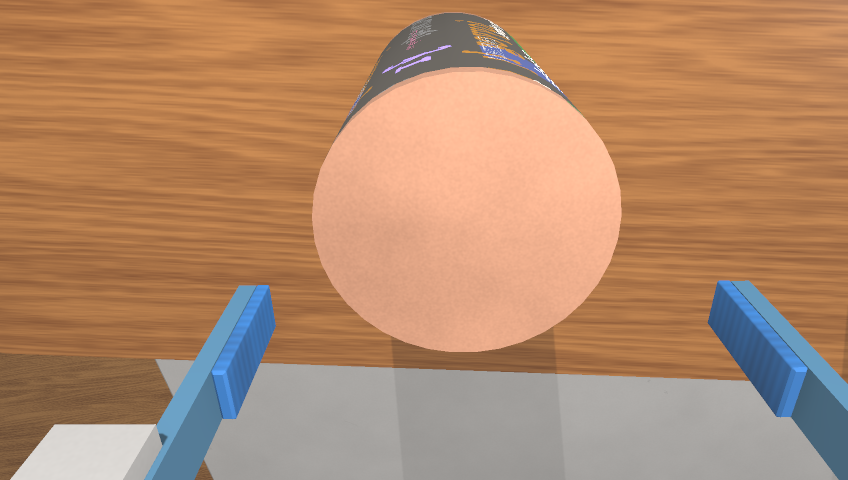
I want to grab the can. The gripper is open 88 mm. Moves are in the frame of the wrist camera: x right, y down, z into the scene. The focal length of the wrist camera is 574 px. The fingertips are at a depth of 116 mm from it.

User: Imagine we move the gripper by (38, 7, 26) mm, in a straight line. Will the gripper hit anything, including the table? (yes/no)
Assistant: yes

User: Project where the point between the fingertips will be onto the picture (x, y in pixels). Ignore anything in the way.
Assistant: (632, 321)

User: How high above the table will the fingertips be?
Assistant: 115 mm

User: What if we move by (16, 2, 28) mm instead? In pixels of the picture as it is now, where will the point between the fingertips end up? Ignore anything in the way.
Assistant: (540, 301)

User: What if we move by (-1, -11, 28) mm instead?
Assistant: (474, 247)
